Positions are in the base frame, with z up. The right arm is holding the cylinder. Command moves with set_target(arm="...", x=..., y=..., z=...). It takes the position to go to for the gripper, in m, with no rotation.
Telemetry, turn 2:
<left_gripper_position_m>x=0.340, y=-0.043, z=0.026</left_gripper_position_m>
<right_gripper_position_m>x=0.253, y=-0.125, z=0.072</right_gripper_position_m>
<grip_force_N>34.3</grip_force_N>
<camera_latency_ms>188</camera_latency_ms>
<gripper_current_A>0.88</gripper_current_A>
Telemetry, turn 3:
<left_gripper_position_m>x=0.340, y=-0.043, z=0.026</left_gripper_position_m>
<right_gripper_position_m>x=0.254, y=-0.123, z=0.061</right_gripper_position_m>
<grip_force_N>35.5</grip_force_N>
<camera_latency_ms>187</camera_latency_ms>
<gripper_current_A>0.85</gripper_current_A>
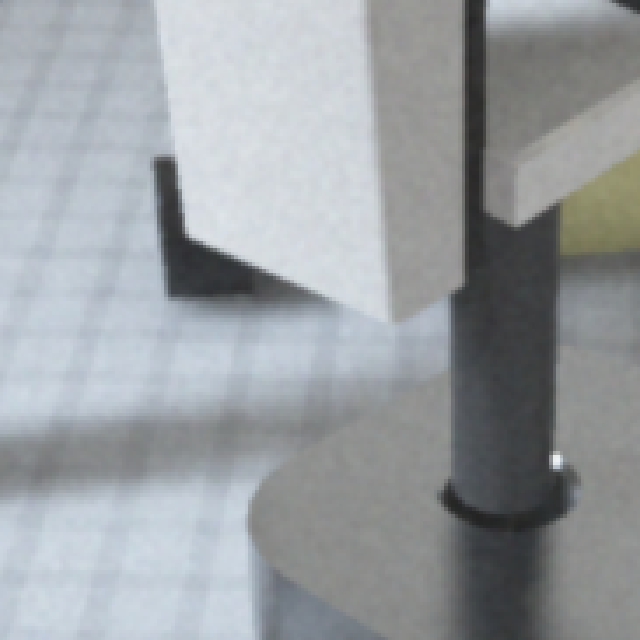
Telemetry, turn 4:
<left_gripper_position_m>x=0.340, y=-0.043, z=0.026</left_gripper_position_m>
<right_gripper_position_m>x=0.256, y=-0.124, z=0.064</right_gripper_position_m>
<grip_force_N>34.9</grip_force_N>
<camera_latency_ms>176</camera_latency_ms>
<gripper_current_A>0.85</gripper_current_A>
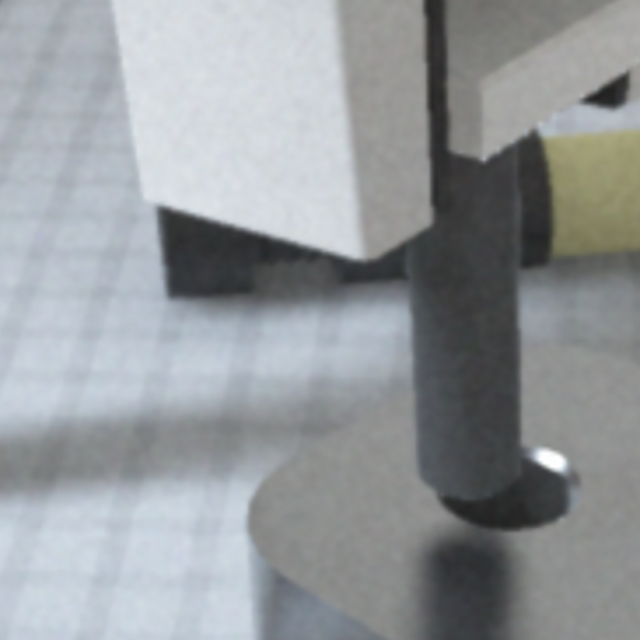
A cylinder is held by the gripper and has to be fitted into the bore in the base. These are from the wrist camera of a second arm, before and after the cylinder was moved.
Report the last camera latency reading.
176 ms

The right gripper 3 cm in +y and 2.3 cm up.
set_target(arm="right", x=0.256, y=-0.094, z=0.087)

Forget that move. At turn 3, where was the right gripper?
x=0.254, y=-0.123, z=0.061
